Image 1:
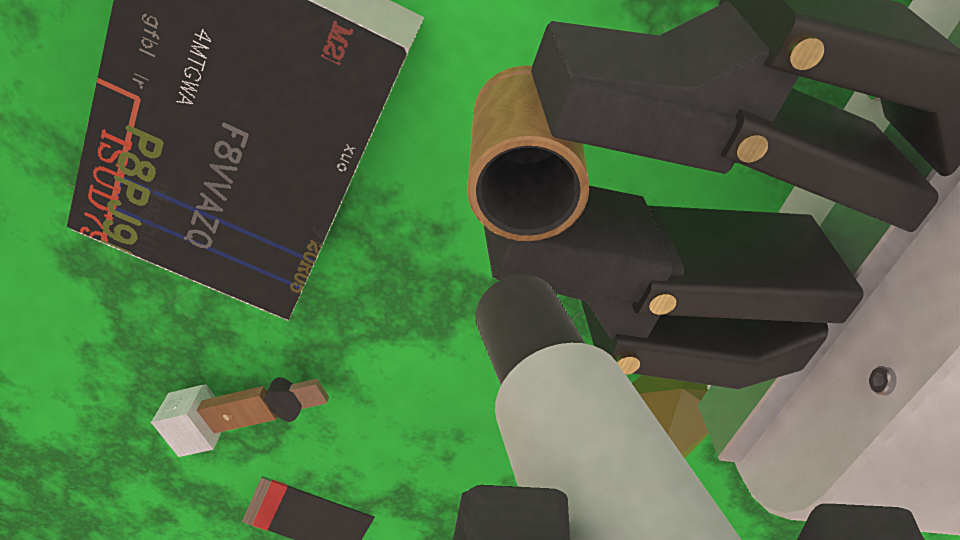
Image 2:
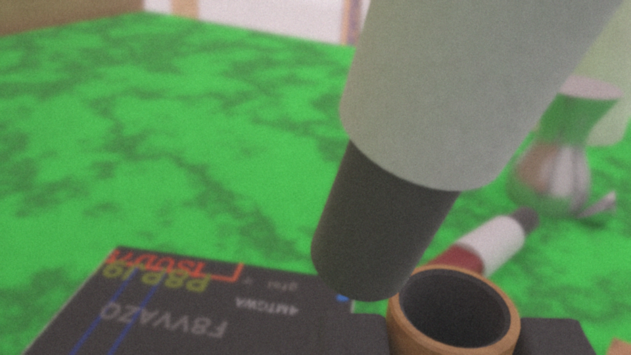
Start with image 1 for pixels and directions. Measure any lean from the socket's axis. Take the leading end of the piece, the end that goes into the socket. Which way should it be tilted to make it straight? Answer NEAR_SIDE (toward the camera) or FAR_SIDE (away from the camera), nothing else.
NEAR_SIDE
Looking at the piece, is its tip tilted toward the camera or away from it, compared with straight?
away
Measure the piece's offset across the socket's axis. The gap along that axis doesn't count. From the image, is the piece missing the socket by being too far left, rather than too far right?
Yes
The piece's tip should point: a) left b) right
b
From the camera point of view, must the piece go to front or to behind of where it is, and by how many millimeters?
To front, 14.5 mm
